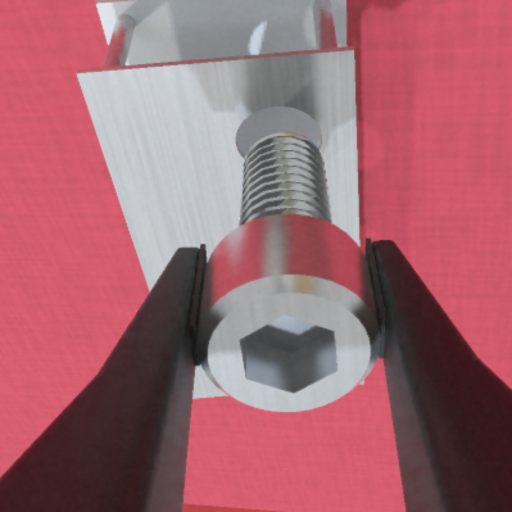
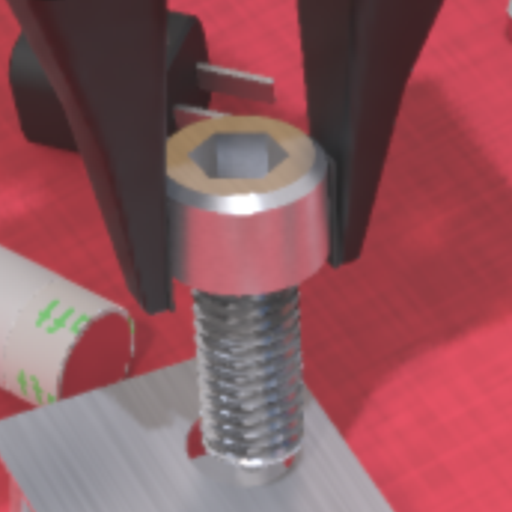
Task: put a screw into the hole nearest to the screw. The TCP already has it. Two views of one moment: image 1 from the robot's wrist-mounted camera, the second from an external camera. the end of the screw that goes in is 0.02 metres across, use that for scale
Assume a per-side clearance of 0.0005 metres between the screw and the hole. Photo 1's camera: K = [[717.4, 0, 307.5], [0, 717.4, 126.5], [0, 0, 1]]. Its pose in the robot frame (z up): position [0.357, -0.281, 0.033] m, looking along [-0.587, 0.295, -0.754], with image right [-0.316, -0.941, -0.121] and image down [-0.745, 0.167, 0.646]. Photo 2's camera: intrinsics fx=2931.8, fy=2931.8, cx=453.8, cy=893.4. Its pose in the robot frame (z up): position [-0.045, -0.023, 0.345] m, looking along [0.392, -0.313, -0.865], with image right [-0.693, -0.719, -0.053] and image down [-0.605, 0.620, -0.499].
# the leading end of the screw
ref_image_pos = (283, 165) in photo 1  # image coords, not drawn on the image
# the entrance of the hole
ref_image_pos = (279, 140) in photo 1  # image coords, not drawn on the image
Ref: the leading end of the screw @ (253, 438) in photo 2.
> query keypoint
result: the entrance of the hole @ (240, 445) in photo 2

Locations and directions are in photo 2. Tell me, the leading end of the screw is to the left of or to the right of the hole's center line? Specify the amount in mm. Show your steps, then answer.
Tip at (253, 438), hole at (240, 445)
Gap along the axis ≈ 5.1 mm
Pushed straight in, it lands at (252, 457)
Its miss has a component of 12.4 px to the right
Scale that way ≈ 5.25 px/mm
Offset = 12.4 / 5.25 = 2.4 mm
Final answer: Right, 2.4 mm

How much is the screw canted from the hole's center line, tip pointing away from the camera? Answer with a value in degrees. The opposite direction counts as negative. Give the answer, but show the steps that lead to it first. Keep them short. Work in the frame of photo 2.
Tip at (253, 438)
50 mm back along its center line: (241, 207)
If it were straight, that would be at (265, 240)
The difference has a component of 34.9 px further from the camera
At about 3.91 px/mm, that's 34.9 / 3.91 = 8.9 mm
Its tail end leans asin(8.9 / 50) = 10° that way, so its tip points nearer to the camera
Final answer: -10

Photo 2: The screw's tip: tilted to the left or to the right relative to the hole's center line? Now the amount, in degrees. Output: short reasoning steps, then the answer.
Tip at (253, 438)
50 mm back along its center line: (241, 207)
If it were straight, that would be at (265, 240)
The difference has a component of 26.7 px to the left
At about 5.69 px/mm, that's 26.7 / 5.69 = 4.7 mm
Its tail end leans asin(4.7 / 50) = 5° that way, so its tip points to the right
Final answer: Right, 5 degrees

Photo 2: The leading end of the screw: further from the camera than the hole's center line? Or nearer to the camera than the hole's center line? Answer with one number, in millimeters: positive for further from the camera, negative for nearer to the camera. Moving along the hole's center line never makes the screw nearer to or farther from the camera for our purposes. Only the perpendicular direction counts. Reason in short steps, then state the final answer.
Photo 2: tip at (253, 438), hole at (240, 445)
Photo 1: tip at (283, 165), hole at (279, 140)
Let g be the gap along the axis, d the offset away from photo 2's camera, and s the offset to the right in photo 2
s ≈ 2.4 mm
In photo 2 it looks 1.5 mm out along the axis: 0.69 g + 0.73 d = 1.5
In photo 1 it looks 6.0 mm out along the axis: 0.66 g - 0.68 d + 0.33 s = 6.0
Solving: g = 5.1 mm, d = -2.7 mm
Final answer: -2.7
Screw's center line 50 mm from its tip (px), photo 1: (288, 311)
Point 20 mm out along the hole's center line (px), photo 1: (281, 199)
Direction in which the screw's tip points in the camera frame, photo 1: [-0.05, -0.47, 0.88]
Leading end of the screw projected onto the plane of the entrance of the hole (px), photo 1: (283, 151)
